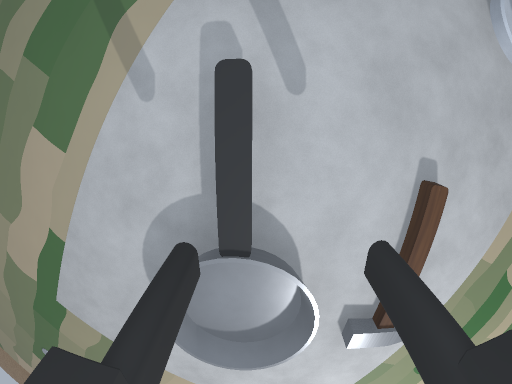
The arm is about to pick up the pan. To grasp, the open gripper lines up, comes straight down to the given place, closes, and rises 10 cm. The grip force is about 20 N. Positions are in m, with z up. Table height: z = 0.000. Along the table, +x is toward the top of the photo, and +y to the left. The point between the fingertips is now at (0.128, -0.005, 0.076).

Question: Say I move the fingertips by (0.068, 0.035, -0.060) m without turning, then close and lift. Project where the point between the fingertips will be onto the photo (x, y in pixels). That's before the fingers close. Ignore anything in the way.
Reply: (225, 116)

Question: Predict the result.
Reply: It swings in the fingers, since they grip too far from its center of mass.
